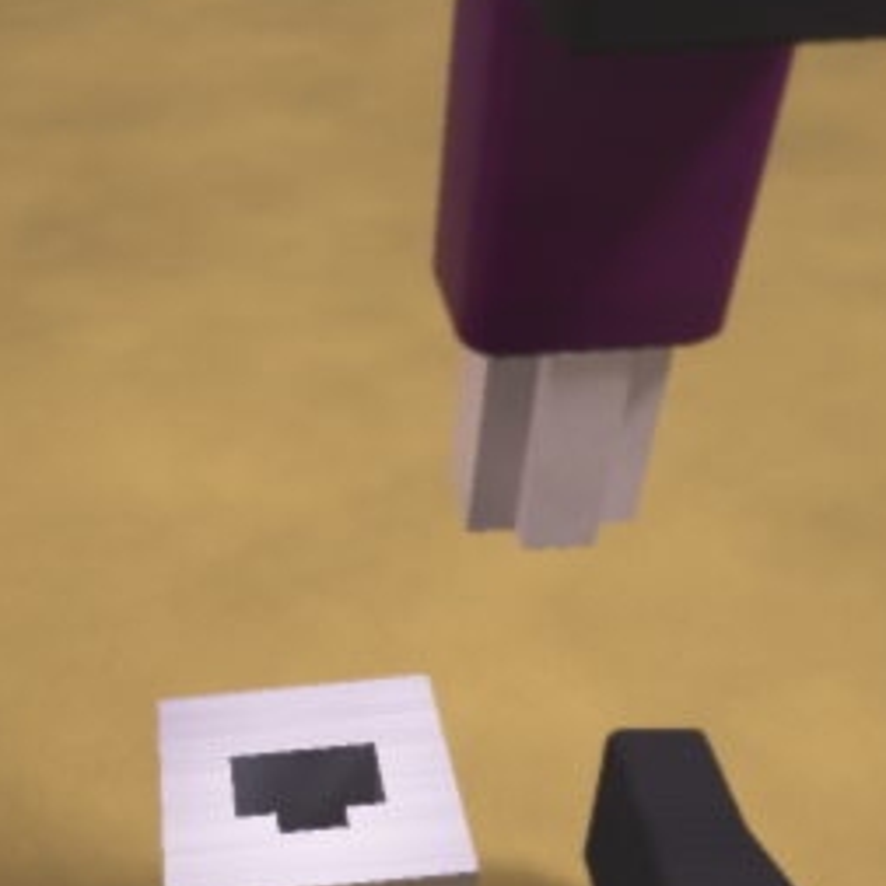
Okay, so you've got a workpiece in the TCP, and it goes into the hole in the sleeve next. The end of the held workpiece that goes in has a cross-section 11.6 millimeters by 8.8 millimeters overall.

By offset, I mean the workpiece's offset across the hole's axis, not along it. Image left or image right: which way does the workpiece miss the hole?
Image right
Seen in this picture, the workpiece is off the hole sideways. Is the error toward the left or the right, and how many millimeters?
Toward the right, 16.9 mm
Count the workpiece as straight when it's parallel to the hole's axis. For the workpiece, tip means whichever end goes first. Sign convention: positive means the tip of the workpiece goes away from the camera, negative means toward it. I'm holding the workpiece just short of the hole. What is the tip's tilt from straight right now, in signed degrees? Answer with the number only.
4
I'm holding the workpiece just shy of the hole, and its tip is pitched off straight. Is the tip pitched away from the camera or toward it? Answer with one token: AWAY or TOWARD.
AWAY
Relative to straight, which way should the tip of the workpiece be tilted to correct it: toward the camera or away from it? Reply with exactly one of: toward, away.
toward
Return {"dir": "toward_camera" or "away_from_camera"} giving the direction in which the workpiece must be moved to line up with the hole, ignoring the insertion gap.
{"dir": "toward_camera"}
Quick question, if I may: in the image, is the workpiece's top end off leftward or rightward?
It is off 3° rightward.
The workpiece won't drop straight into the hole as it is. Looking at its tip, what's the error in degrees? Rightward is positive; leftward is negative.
-3°
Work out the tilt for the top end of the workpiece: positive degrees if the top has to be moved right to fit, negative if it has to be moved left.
-3°
